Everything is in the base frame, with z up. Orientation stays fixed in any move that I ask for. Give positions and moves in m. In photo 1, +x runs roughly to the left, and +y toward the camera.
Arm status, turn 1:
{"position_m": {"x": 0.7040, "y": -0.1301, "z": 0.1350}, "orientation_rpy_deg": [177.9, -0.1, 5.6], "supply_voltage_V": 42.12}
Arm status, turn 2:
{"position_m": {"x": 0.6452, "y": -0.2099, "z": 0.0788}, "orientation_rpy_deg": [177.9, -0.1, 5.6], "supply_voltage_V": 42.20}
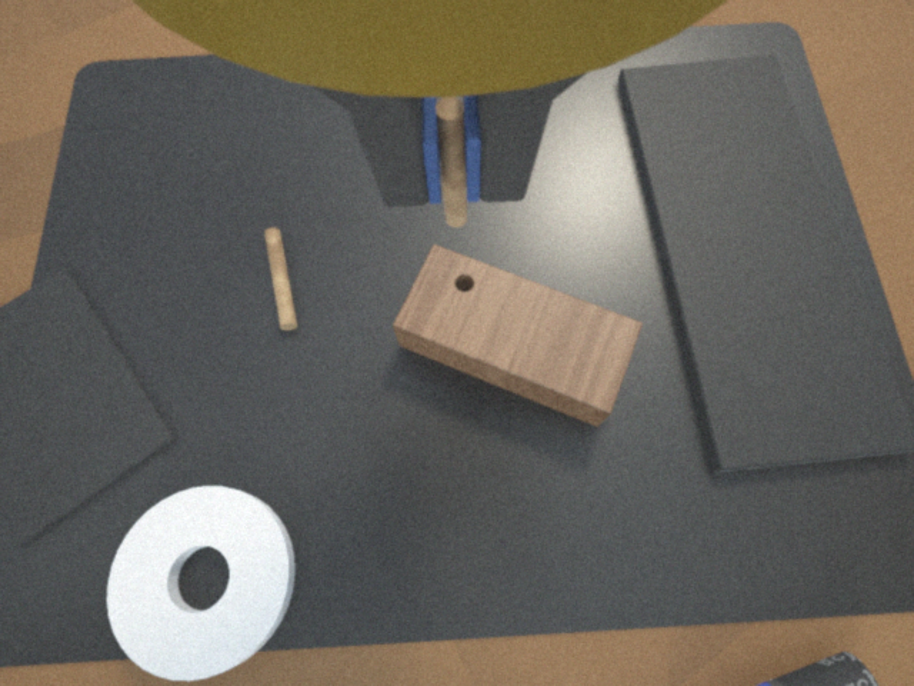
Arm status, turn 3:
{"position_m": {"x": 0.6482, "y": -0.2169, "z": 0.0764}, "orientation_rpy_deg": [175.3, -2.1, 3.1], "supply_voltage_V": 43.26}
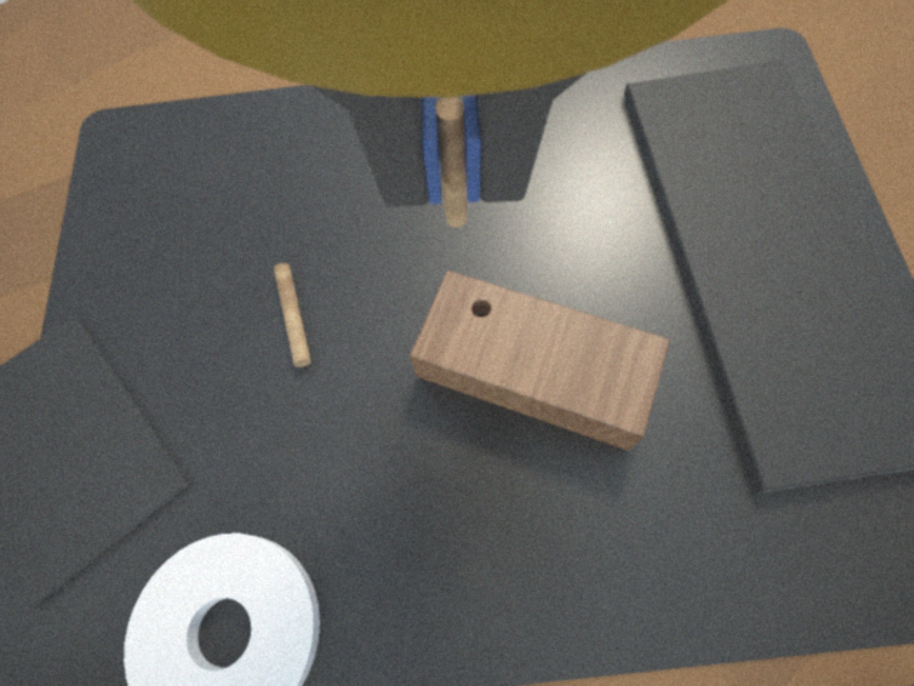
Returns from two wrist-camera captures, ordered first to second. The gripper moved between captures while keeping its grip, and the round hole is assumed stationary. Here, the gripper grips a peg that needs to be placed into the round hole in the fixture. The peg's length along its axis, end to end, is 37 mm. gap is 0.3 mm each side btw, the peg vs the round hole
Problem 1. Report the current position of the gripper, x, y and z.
{"x": 0.6482, "y": -0.2169, "z": 0.0764}
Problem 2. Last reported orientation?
[175.3, -2.1, 3.1]
